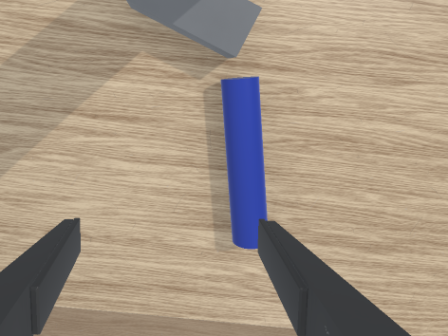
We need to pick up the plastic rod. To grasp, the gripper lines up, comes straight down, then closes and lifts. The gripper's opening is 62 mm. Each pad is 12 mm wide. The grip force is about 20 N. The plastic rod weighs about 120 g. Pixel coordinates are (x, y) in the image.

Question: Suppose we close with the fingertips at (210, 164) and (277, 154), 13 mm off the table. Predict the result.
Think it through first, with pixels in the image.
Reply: Way in: clear.
The fingers overlap it by 20 mm from their tips.
Width at the pads: 33 mm
Once gripped, the pads press on it head-on.
Weight: about 120 g
Center of mass: (245, 161), 1 mm horizontally from the middle of where it's gripped
The pads can hold that.
Answer: It's held firmly, and lifts cleanly.
